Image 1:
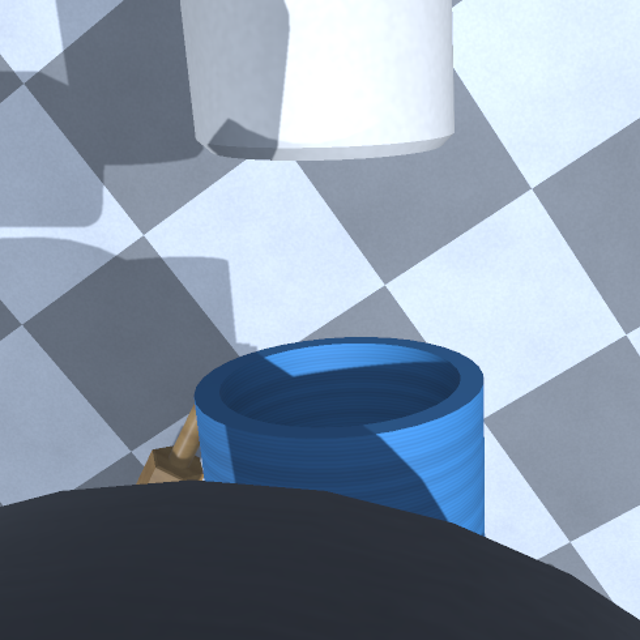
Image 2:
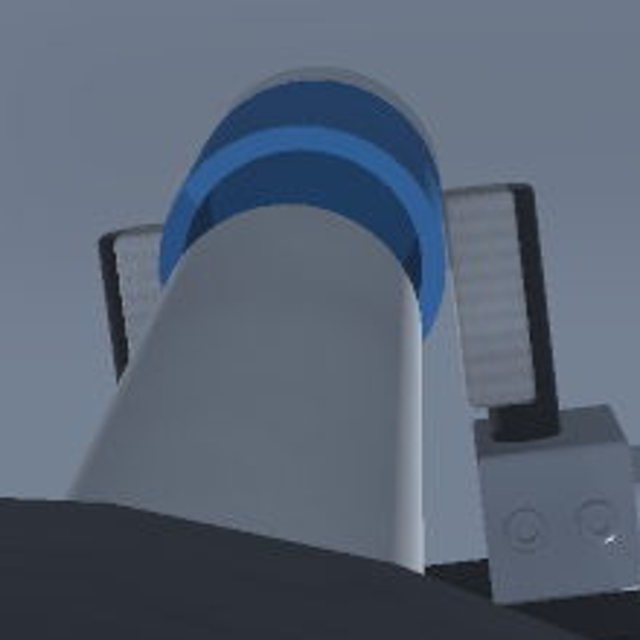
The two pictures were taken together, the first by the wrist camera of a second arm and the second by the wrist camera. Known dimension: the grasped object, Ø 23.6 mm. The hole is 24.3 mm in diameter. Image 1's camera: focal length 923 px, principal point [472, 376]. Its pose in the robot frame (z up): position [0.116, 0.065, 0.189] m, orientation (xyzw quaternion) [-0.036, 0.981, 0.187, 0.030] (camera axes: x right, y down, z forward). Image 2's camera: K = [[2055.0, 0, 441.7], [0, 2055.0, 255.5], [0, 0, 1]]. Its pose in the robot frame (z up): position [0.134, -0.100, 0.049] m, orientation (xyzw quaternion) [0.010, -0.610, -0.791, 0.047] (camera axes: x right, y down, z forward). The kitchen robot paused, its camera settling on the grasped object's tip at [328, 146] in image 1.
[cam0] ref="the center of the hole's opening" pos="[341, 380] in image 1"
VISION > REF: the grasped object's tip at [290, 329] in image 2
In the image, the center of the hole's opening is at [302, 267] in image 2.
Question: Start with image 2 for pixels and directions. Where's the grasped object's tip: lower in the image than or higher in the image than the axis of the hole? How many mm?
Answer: 0.0 mm
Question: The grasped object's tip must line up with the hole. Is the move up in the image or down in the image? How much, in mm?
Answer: 0.0 mm
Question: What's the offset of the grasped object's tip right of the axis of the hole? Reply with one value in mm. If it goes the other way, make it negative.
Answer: 0.2
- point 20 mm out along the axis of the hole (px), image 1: [329, 182]
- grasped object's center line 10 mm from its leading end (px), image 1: [321, 31]
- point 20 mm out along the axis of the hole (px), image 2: [291, 319]
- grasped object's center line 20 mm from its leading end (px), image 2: [275, 396]
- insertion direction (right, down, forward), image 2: [-0.01, -0.23, 0.97]
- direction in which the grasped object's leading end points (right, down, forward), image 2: [-0.01, -0.23, 0.97]
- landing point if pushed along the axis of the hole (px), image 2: [304, 267]
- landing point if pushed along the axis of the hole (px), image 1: [343, 380]
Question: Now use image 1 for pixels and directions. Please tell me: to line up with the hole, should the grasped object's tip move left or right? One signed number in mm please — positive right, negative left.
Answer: -0.2
